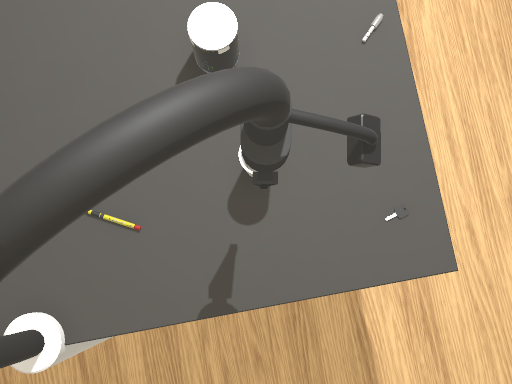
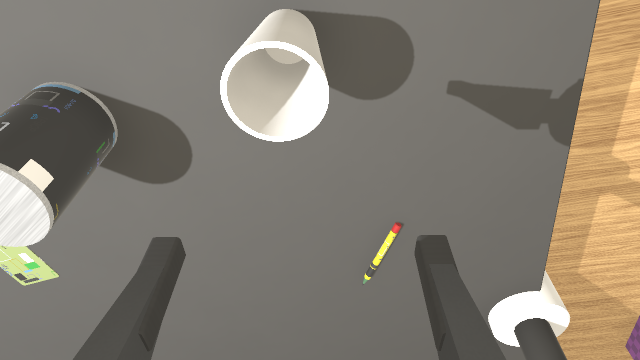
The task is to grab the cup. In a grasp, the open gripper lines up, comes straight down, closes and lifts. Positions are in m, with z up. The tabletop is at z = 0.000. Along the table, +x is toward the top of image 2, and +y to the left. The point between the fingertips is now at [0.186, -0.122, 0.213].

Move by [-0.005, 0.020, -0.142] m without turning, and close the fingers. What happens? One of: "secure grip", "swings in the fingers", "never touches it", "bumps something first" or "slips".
secure grip

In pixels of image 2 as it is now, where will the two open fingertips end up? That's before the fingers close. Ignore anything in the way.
[217, 79] and [340, 77]

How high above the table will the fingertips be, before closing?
0.071 m

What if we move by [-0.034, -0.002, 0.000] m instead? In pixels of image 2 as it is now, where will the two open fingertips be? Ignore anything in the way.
[206, 309] and [406, 308]

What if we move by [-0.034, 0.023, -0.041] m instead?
[173, 230] and [337, 229]
